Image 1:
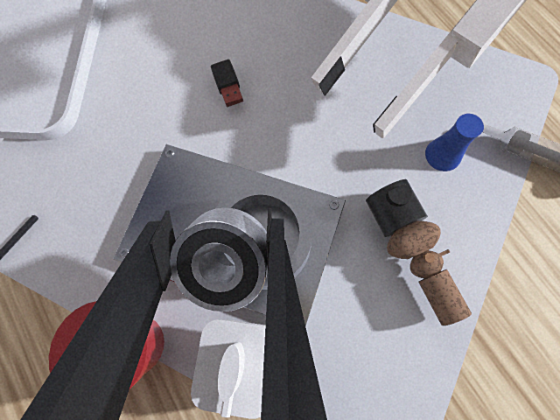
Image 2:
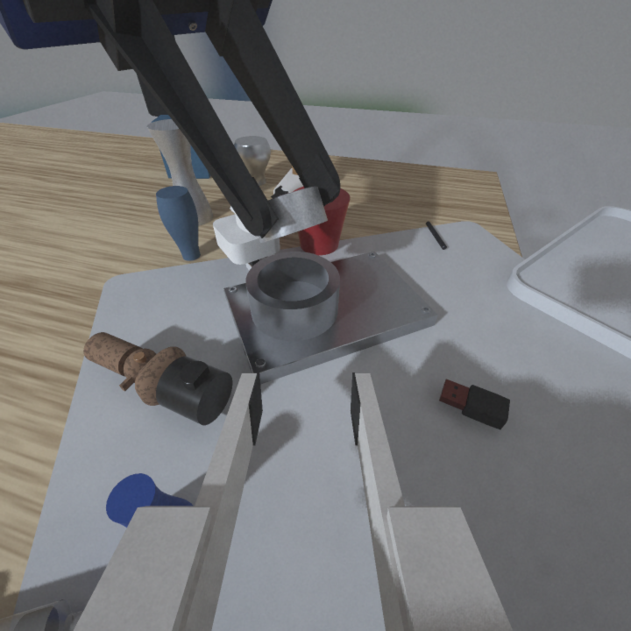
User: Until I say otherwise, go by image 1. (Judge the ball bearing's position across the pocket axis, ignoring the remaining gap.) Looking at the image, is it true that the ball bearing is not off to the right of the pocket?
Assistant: Yes
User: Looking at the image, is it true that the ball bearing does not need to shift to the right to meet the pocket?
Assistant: No
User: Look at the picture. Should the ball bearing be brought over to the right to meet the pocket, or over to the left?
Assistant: right
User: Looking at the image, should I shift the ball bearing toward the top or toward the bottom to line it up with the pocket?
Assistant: Shift it toward the top of the image.
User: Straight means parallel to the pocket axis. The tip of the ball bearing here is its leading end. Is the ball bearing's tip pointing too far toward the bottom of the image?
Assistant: No
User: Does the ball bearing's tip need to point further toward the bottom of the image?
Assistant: Yes
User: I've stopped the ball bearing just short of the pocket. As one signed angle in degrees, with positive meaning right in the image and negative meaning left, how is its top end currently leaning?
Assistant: -4°
